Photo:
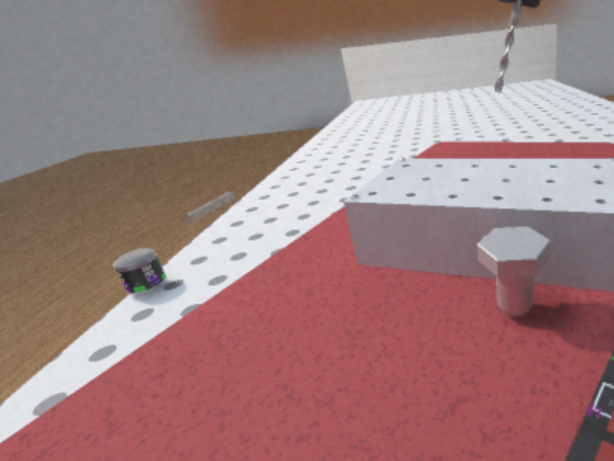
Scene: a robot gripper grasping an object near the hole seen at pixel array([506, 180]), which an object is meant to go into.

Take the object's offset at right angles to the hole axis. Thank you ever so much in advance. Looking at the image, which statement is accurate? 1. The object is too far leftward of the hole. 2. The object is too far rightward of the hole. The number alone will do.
1
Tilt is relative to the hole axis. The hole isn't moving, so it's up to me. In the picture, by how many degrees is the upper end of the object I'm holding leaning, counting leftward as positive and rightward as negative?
-16°
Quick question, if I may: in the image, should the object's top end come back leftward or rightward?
It should come back 16° leftward.
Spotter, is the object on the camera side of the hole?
No
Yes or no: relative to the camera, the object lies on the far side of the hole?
Yes
